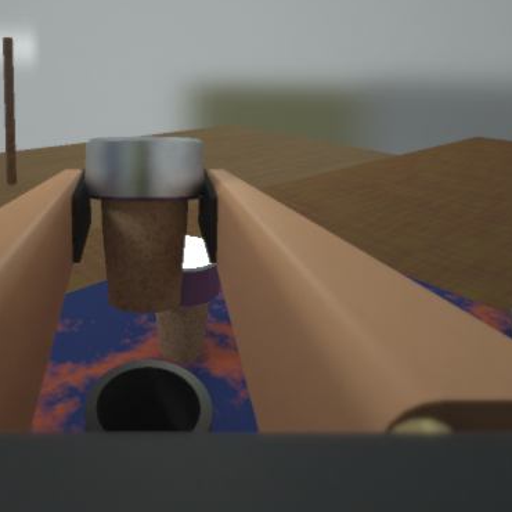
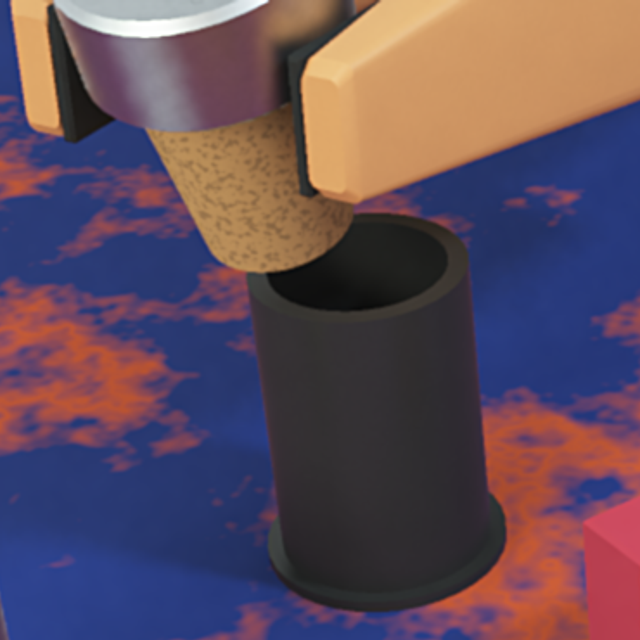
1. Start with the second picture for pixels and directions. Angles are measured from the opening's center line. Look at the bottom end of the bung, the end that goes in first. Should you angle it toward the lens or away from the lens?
toward
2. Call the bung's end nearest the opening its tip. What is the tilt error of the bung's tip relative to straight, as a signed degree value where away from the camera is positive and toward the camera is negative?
+12°
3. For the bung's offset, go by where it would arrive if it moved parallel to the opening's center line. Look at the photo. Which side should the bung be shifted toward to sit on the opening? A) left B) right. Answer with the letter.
B
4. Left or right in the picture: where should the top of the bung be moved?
Right
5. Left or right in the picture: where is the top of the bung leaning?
Left
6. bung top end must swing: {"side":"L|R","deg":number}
{"side":"R","deg":9}
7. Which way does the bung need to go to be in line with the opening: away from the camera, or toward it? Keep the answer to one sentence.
It needs to go away from the camera.
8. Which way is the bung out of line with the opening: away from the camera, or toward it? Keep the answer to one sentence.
It is out of line toward the camera.
